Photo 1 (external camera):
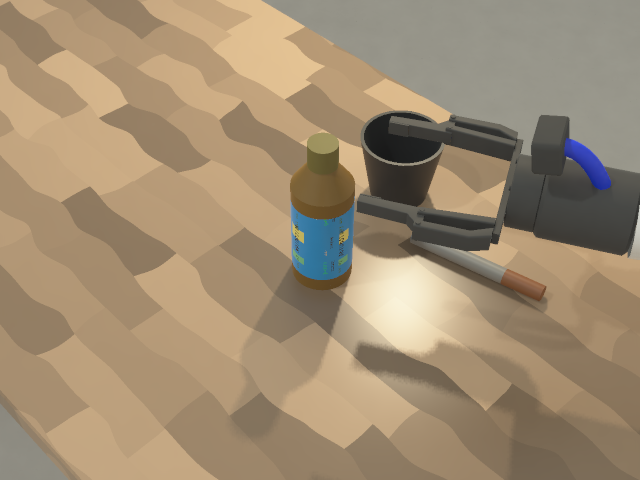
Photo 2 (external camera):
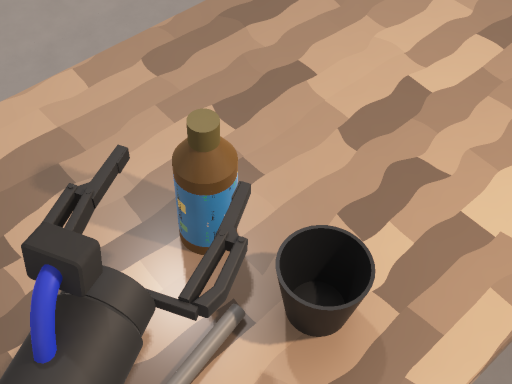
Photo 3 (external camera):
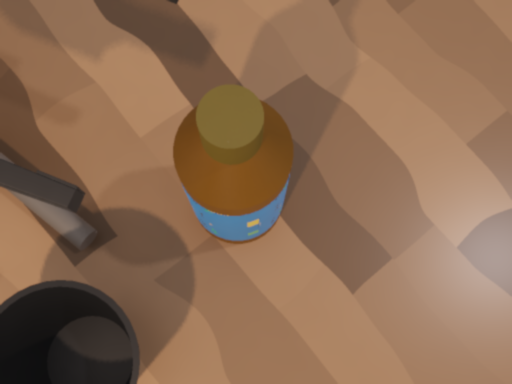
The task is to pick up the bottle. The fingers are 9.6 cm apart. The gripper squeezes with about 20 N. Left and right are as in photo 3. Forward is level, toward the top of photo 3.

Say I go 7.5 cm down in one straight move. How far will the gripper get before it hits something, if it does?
All the way
